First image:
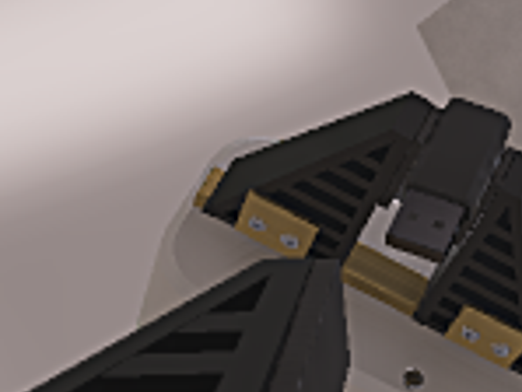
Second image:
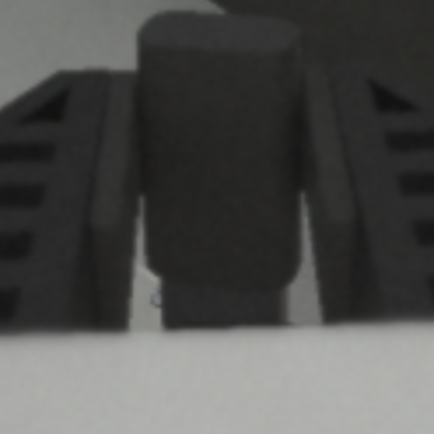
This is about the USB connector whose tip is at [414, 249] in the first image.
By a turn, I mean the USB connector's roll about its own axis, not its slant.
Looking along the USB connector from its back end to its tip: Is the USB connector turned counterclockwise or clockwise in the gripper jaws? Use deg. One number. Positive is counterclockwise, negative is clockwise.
-15

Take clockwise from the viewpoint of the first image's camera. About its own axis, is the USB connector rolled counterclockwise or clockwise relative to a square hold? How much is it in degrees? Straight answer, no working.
Counterclockwise, 15°

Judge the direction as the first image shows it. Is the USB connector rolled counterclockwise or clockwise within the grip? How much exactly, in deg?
Counterclockwise, 15°
